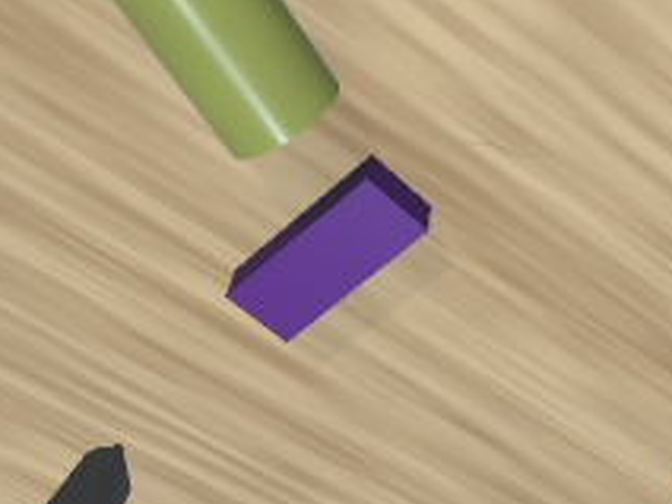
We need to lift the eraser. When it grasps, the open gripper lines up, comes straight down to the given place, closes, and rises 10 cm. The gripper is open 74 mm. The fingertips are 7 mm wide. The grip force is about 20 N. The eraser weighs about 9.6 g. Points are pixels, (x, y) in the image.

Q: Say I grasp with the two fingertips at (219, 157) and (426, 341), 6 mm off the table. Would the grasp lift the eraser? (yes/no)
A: yes
